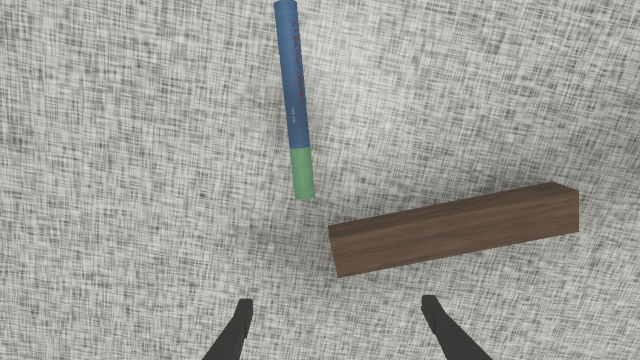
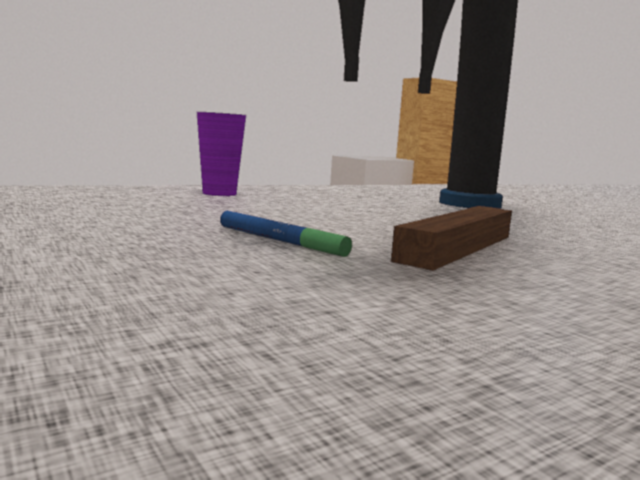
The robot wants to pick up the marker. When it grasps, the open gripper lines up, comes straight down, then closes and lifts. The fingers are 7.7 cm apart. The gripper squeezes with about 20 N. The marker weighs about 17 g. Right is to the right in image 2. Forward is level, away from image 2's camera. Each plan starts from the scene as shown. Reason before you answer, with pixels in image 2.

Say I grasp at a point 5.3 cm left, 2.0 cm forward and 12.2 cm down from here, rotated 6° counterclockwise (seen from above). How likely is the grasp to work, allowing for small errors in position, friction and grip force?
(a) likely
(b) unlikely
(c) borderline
Open fingertips: (272, 251) and (336, 240)
Their height above the table: 0.3 cm
Way in: clear.
The fingers overlap it by 1.4 cm from their tips.
Width at the pads: 1.5 cm
Once gripped, the pads press on it head-on.
Weight: about 17 g
Center of mass: (280, 231), 3.3 cm horizontally from the middle of where it's gripped
The pads can hold that.
Answer: a

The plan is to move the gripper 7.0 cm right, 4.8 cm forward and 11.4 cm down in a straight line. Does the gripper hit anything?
Path of the gripper's tip: (389, 87) to (454, 237)
Height above the table: 12.5 cm to 1.1 cm
After 12.3 cm, a finger hits the bar at (474, 216).
Answer: Yes

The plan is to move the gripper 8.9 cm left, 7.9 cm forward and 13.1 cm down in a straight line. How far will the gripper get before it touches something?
Path of the gripper's tip: (389, 87) to (267, 238)
Height above the table: 12.5 cm to -0.5 cm
After 17.1 cm, a finger hits the table at (309, 230).
Answer: About 17.1 cm

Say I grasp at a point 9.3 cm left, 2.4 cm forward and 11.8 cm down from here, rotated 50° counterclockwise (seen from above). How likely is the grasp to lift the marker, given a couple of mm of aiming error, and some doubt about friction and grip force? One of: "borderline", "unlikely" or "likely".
Open fingertips: (258, 227) and (254, 246)
Their height above the table: 0.7 cm
Way in: a finger hits the marker at (254, 216).
Answer: unlikely
